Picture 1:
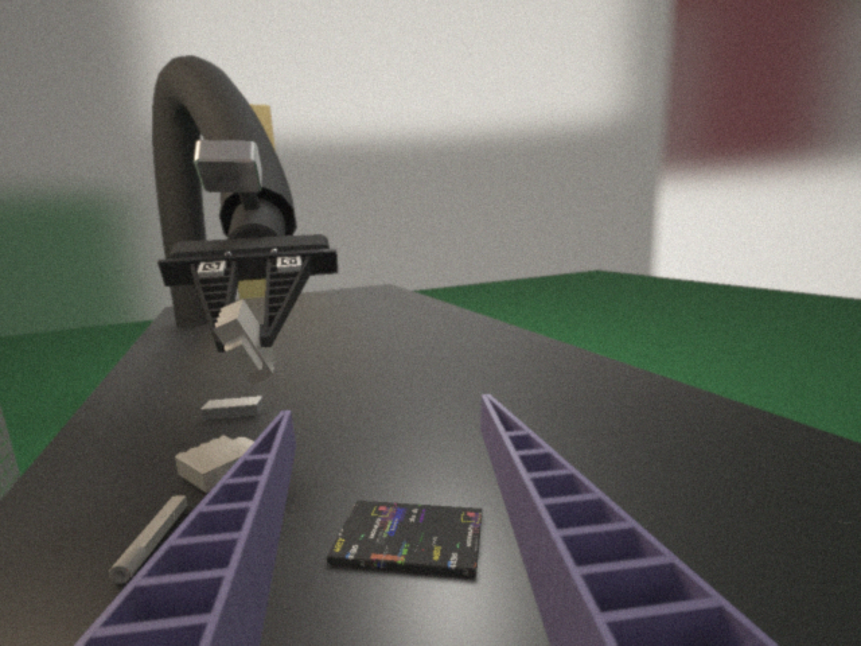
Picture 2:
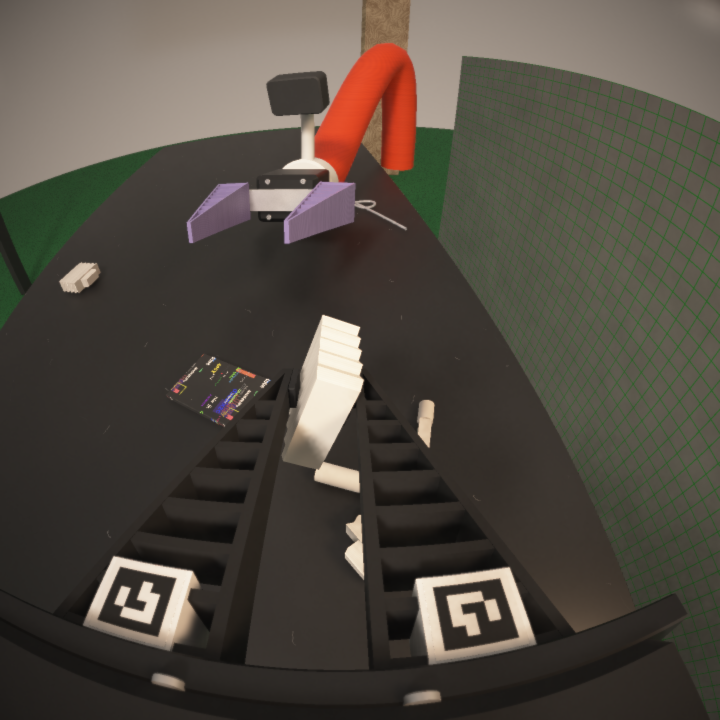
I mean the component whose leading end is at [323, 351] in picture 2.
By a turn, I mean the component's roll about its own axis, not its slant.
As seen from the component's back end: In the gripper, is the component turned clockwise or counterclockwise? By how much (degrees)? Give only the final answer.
Clockwise, 21°
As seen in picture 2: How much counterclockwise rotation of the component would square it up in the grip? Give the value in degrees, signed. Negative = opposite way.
21
